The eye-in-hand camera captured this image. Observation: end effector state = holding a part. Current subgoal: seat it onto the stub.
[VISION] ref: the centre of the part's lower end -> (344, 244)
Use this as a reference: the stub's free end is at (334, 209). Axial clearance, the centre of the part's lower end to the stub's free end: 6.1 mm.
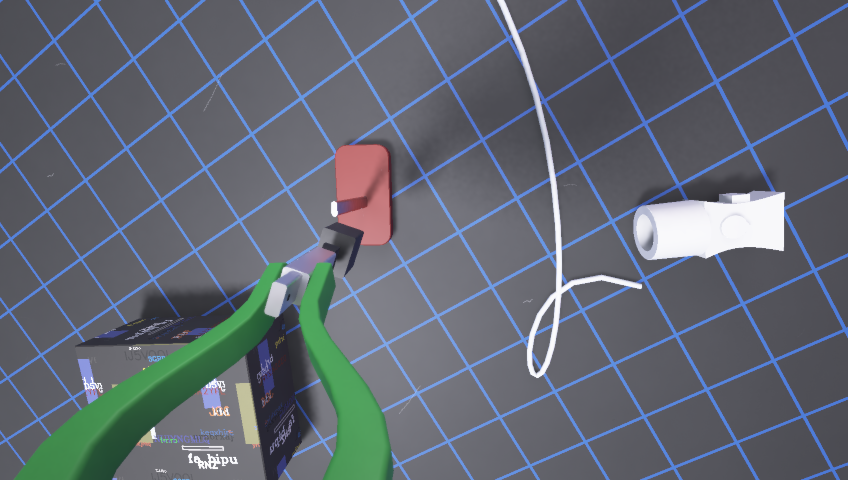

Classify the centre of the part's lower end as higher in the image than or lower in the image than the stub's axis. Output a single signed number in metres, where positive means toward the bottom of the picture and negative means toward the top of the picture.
+0.017

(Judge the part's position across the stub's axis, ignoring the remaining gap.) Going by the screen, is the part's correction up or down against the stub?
The correction is up on the screen.

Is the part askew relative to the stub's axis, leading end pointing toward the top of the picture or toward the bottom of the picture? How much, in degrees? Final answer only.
2° up

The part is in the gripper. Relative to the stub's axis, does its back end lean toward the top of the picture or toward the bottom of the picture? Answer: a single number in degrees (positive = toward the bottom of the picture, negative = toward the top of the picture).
+2

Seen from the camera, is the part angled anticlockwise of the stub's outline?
No

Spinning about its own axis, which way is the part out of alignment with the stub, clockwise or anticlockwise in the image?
It's out clockwise.

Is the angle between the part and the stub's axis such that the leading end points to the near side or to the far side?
Far side

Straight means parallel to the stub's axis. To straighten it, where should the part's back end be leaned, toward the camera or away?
It should be leaned away from the camera.

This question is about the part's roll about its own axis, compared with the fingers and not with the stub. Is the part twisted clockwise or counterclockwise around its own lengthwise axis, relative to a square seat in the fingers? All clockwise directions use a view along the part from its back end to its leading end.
Clockwise

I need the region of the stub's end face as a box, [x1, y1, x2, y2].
[331, 201, 337, 216]

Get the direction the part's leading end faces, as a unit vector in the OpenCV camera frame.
[0.02, -0.17, 0.99]

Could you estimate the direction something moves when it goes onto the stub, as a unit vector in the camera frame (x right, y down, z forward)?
[0.12, -0.16, 0.98]

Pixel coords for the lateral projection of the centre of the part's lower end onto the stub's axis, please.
(329, 210)

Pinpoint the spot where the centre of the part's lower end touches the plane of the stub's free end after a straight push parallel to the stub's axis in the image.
(348, 242)
